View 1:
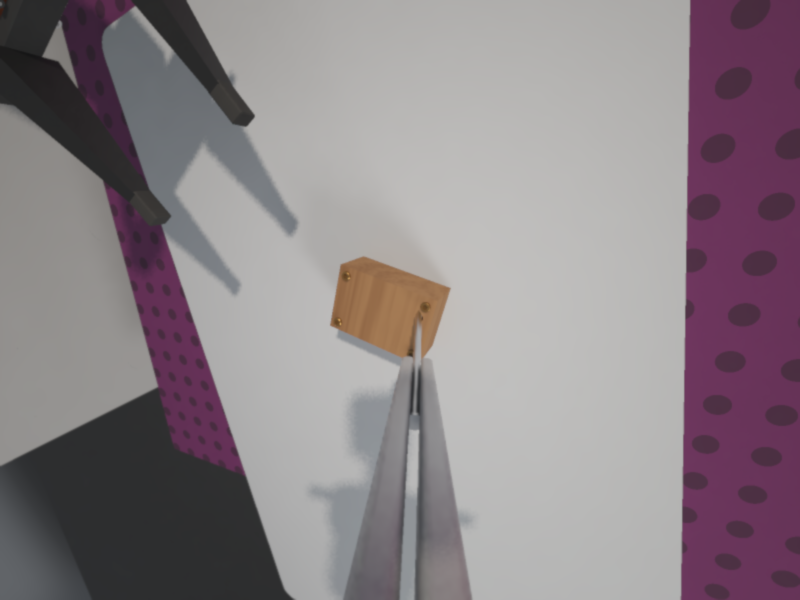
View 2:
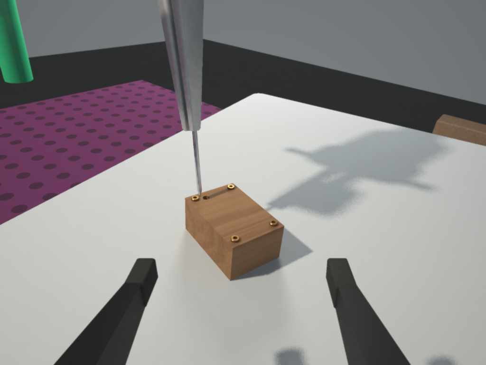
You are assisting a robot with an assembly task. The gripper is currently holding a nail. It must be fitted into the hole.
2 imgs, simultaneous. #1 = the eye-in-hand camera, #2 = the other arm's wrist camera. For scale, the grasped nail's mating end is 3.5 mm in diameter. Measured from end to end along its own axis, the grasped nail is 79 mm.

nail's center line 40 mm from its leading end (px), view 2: (195, 142)
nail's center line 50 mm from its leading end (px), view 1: (416, 369)
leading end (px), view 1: (418, 310)
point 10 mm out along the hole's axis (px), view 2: (206, 186)
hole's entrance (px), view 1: (418, 317)
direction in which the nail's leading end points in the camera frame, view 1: [0.07, -0.48, 0.88]
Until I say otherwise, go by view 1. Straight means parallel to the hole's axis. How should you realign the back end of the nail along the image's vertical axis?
Tilt it up
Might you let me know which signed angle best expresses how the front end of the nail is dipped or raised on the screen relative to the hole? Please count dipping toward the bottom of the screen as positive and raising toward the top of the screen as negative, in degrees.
-11°
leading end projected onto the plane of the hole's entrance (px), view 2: (200, 200)
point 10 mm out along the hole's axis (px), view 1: (412, 323)
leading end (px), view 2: (200, 197)
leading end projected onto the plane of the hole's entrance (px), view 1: (420, 309)
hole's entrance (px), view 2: (206, 197)
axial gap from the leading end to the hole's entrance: 3 mm
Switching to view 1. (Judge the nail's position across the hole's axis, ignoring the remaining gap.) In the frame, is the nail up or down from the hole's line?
It's up from the line in the frame.
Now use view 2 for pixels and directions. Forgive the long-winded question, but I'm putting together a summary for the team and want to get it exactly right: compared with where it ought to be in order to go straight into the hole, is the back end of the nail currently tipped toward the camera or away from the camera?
Away
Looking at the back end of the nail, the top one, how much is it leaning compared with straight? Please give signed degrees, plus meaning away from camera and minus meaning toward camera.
+21°
